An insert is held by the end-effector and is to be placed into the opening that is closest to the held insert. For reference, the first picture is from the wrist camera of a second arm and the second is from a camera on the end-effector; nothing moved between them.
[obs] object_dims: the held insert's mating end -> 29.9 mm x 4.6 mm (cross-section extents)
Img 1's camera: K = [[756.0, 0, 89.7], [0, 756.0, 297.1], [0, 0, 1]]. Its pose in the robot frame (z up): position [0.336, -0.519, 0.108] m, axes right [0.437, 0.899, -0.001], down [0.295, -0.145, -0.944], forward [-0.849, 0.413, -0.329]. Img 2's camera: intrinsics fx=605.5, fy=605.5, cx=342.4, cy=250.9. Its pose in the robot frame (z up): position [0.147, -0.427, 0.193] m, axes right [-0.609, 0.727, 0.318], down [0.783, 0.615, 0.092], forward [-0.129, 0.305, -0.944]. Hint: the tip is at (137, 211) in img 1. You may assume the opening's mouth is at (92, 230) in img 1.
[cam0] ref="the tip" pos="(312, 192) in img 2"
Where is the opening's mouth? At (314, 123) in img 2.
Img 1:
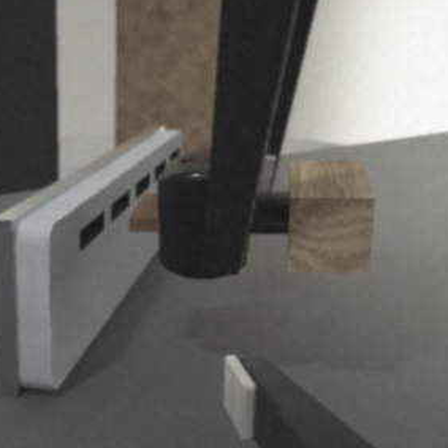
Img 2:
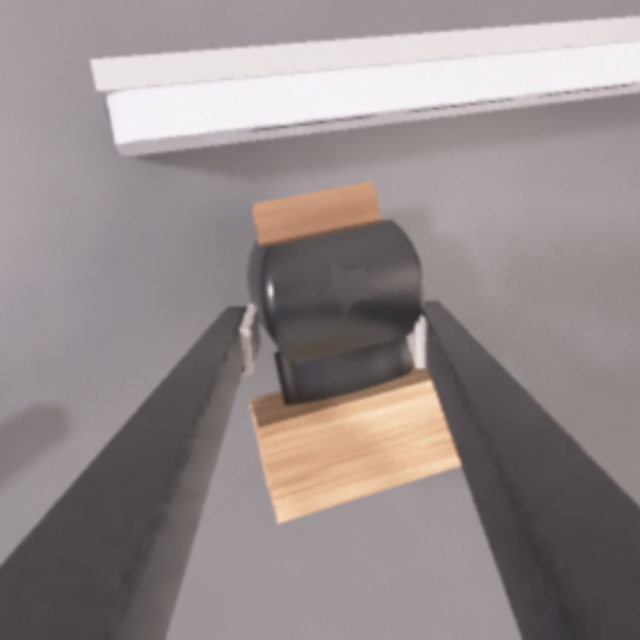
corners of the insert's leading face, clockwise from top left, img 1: (144, 193), (144, 206), (129, 230), (128, 217)
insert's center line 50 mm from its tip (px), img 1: (293, 211)
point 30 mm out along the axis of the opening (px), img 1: (178, 235)
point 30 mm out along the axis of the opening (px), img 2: (331, 239)
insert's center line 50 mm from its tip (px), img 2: (350, 391)
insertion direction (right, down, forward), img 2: [-0.14, -0.98, -0.14]
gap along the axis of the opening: 16.8 mm
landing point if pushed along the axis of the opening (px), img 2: (302, 121)
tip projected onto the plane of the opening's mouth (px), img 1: (88, 208)
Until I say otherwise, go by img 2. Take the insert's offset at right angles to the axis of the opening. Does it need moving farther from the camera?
Yes.
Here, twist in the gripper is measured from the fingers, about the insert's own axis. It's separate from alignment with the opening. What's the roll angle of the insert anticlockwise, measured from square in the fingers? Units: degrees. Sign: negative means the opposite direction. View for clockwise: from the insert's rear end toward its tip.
-13
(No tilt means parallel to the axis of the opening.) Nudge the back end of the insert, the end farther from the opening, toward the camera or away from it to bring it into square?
Away from it
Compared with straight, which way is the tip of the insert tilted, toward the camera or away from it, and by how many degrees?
Away from the camera, 2°
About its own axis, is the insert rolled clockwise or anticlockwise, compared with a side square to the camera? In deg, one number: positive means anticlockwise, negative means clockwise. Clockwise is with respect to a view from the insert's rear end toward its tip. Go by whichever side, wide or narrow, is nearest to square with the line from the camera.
-12
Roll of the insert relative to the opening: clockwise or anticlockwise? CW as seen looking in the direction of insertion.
anticlockwise
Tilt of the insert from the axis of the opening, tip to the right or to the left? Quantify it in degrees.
left, 2°
